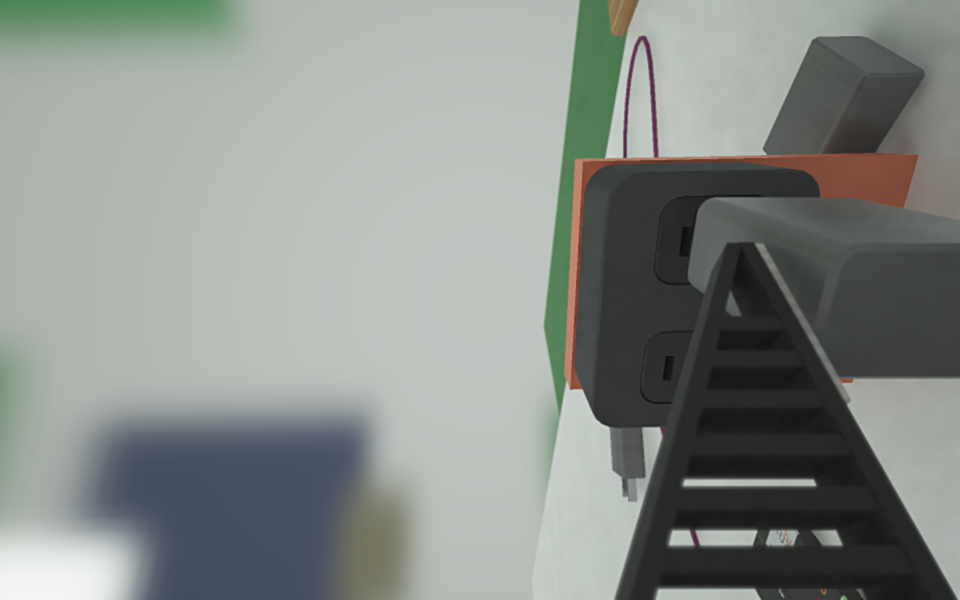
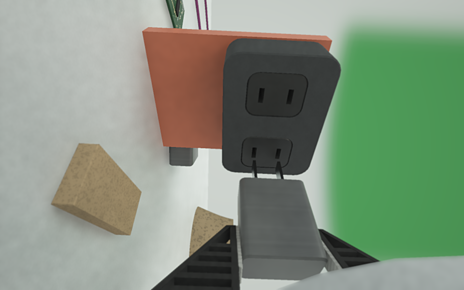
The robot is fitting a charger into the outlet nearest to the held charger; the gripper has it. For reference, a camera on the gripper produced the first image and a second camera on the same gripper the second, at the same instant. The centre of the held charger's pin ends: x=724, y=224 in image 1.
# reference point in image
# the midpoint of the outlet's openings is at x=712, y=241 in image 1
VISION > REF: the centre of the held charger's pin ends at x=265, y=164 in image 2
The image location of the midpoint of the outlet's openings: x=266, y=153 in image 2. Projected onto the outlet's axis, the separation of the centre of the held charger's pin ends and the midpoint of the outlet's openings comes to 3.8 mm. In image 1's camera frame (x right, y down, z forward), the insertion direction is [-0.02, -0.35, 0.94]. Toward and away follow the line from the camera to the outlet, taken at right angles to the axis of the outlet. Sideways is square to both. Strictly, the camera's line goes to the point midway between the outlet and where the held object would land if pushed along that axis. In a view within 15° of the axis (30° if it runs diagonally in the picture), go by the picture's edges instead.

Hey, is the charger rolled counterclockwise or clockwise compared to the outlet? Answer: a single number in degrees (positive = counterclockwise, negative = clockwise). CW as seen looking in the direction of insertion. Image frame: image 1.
-1

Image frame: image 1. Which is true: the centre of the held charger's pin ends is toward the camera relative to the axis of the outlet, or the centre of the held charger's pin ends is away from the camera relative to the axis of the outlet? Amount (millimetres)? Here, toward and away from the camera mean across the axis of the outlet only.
Toward, 2 mm

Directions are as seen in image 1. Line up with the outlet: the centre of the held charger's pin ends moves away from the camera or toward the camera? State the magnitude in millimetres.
Away, 2 mm

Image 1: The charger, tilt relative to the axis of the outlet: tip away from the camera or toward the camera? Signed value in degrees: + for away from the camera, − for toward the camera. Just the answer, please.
1

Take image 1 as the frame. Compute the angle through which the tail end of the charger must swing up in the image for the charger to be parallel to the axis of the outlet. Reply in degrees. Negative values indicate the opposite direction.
0

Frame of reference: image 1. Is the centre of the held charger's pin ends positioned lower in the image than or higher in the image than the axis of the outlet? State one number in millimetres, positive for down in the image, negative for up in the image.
-4

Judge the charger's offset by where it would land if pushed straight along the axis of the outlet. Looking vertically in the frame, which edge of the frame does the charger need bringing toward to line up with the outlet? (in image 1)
The bottom edge
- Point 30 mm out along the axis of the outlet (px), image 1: x=796, y=282
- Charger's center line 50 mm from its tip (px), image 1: x=922, y=306
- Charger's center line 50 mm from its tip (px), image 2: x=280, y=260
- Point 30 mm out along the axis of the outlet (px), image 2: x=272, y=198
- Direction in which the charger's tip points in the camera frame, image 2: [0.01, -0.61, 0.79]
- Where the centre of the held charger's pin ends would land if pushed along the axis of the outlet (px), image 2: x=264, y=160
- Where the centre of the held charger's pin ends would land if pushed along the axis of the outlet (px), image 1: x=715, y=221

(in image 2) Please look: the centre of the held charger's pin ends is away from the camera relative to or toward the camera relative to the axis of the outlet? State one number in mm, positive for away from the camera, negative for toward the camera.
5
